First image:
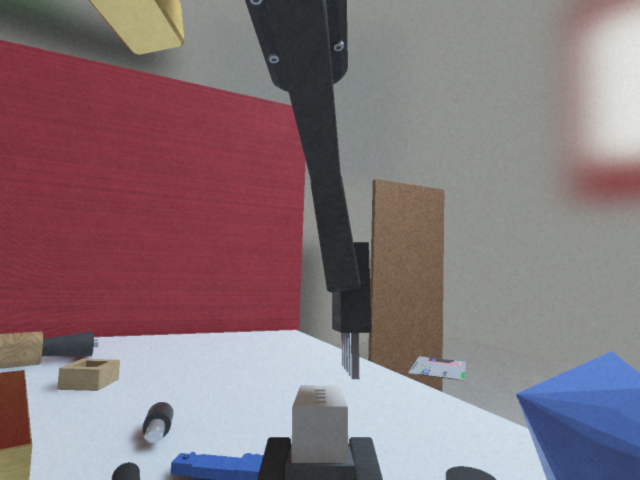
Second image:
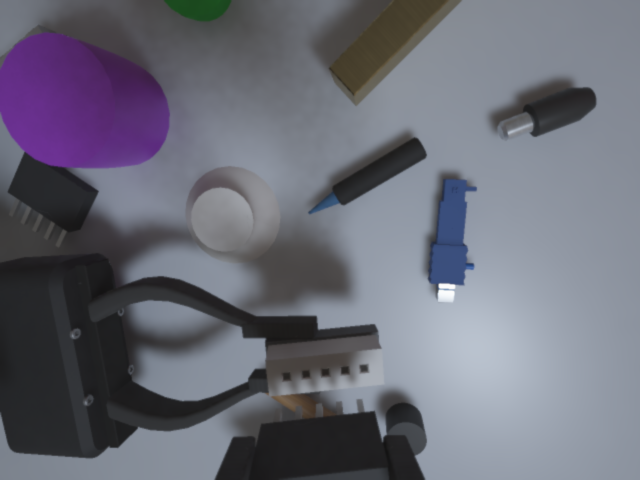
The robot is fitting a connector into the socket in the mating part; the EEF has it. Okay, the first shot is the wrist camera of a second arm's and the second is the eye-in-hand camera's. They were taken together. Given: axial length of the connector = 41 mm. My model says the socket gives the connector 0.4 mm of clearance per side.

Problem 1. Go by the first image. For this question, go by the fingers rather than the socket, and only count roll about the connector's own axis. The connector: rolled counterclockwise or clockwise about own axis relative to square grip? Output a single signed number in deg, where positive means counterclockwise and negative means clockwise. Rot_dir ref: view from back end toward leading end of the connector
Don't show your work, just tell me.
7
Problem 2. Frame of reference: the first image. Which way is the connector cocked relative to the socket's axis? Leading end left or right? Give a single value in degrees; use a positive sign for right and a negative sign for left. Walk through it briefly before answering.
Leading end at (349, 371)
20 mm back along its center line: (348, 311)
If it were straight, that would be at (348, 311)
The difference has a component of 0.0 px right
At about 2.86 px/mm, that's 0.0 / 2.86 = 0.0 mm
Its back end leans asin(0.0 / 20) = 0° that way
=> 0
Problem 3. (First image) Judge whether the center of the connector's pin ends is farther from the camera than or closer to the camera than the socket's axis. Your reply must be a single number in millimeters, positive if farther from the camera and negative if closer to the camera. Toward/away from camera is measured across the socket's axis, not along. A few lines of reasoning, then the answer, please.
The first image: leading end at (349, 371), socket at (319, 393)
The second image: leading end at (319, 406), socket at (325, 372)
Let g be the gap along the axis, d the offset away from the first image's camera, and s the offset to the right in the first image
s ≈ 10.1 mm
In the first image it looks 6.9 mm out along the axis: 0.99 g + 0.14 d = 6.9
In the second image it looks -4.0 mm across the axis (right is positive): 1.0 d - 0.06 s = -4.0
Solving: g = 7.4 mm, d = -3.4 mm
=> -3.4
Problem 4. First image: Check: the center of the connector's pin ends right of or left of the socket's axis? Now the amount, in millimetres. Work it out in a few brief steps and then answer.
Leading end at (349, 371), socket at (319, 393)
Gap along the axis ≈ 7.5 mm
Pushed straight in, it lands at (349, 395)
Its miss has a component of 29.9 px right
Scale that way ≈ 2.95 px/mm
Offset = 29.9 / 2.95 = 10.1 mm
=> right, 10.1 mm
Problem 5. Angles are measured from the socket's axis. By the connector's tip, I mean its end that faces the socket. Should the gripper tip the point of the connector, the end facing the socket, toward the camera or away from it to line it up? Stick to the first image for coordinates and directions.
Toward the camera
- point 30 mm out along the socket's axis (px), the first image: (319, 305)
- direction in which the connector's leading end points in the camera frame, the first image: [0.00, 0.98, -0.20]
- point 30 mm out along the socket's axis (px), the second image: (330, 416)
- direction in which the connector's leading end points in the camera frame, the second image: [-0.01, -0.15, 0.99]
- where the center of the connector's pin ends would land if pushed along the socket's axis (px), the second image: (318, 396)
